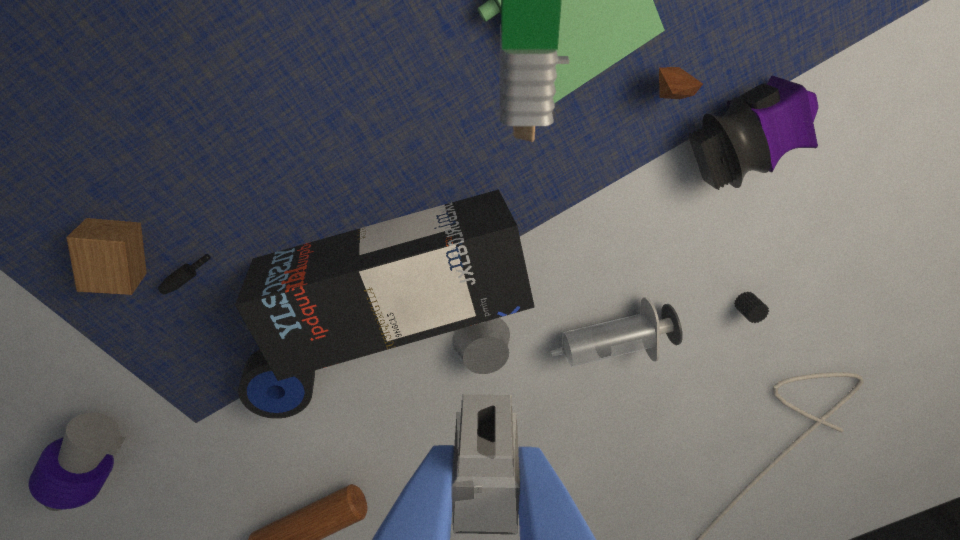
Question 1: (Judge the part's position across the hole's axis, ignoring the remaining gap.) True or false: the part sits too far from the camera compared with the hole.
True

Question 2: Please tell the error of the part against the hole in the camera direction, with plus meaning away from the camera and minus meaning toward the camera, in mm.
+6.8 mm

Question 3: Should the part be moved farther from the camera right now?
No

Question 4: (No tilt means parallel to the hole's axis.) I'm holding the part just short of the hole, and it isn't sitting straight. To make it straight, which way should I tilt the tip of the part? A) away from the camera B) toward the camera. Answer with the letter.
B

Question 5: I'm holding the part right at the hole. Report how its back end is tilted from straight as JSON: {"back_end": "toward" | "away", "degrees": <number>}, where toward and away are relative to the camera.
{"back_end": "toward", "degrees": 5}

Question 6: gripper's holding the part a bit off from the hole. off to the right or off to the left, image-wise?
to the right

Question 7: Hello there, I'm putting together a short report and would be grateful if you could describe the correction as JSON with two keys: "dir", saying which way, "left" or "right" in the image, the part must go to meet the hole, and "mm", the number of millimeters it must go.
{"dir": "left", "mm": 5.3}

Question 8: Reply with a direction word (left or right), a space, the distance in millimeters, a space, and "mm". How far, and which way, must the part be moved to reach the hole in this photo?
left 5.3 mm
